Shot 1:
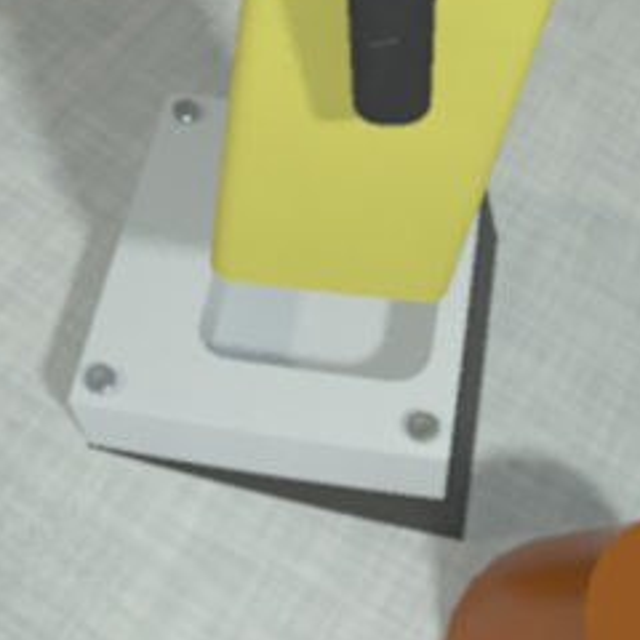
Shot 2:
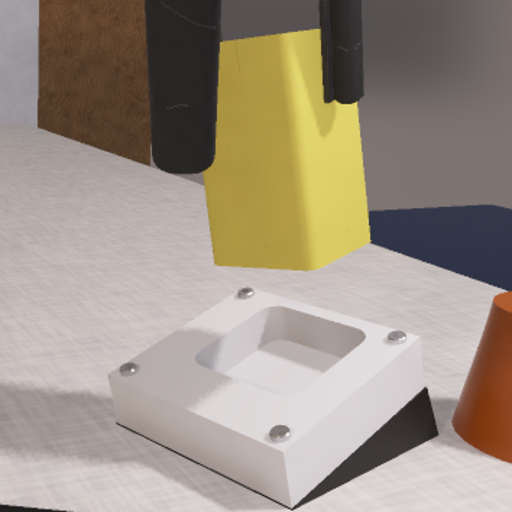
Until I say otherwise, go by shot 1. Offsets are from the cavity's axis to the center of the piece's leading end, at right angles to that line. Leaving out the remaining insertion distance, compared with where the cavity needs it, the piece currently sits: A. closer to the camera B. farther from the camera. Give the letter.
A

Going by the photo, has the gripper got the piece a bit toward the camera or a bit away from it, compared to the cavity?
A bit toward the camera, 9.2 mm.

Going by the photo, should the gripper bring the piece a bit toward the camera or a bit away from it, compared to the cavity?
A bit away from the camera, 9.2 mm.

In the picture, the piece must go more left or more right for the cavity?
More left

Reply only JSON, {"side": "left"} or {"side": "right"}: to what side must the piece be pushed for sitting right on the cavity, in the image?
{"side": "left"}

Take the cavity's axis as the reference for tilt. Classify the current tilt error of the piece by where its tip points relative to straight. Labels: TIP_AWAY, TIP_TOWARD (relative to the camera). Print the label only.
TIP_TOWARD

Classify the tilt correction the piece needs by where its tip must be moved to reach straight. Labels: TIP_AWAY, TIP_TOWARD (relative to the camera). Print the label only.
TIP_AWAY

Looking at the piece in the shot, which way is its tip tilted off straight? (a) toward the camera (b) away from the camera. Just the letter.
a

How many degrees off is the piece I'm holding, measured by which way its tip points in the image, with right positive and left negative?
-11°

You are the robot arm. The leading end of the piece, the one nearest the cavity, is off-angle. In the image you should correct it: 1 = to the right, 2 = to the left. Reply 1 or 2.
1

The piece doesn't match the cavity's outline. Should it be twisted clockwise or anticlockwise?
clockwise

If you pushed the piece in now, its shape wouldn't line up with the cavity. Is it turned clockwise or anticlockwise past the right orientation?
It's turned anticlockwise past it.

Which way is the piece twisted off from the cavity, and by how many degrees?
Counterclockwise, 8°
